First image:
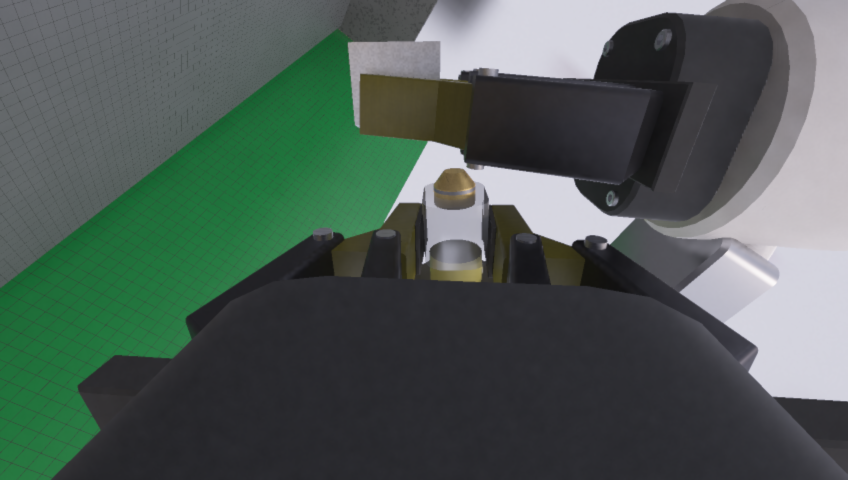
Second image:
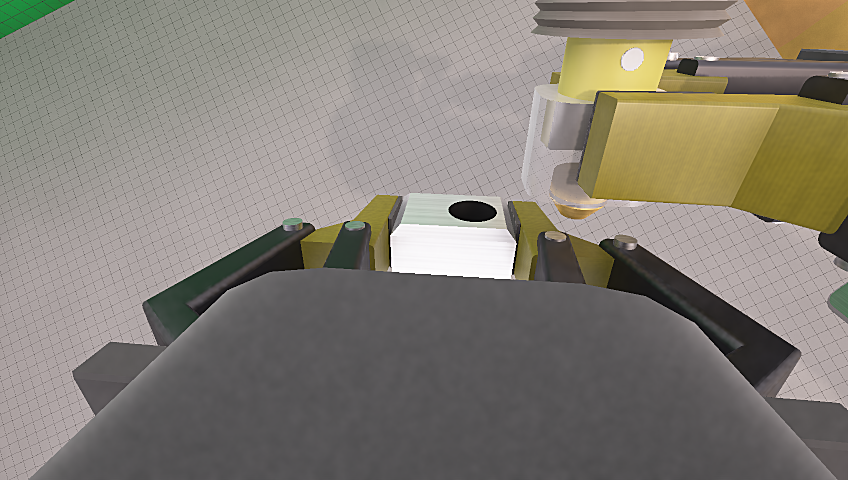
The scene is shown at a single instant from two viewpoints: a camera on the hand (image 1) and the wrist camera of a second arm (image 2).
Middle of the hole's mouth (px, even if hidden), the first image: (402, 128)
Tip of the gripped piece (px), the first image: (454, 170)
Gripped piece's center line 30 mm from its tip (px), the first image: (455, 262)
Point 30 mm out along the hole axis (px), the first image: (405, 213)
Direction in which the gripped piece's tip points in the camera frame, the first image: [-0.05, -0.90, -0.43]
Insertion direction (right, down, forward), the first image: [-0.01, -0.91, -0.42]
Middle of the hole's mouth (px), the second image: (472, 210)
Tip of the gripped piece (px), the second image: (573, 212)
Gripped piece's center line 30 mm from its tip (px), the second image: (610, 67)
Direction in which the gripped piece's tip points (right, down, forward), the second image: [0.01, 0.83, 0.55]
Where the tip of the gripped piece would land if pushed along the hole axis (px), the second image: (565, 245)
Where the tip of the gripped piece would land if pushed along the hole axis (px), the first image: (454, 138)
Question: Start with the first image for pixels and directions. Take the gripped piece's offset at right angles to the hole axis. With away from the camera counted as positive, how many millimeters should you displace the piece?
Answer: 22.4 mm
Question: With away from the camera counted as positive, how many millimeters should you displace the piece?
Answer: 22.4 mm
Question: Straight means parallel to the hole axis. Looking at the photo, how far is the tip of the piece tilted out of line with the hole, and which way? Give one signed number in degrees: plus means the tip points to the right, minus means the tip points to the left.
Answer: -3°
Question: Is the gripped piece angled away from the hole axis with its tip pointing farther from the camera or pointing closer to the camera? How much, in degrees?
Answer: Closer, 1°
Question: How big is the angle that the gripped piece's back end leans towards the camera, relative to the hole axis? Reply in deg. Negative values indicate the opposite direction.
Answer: -1
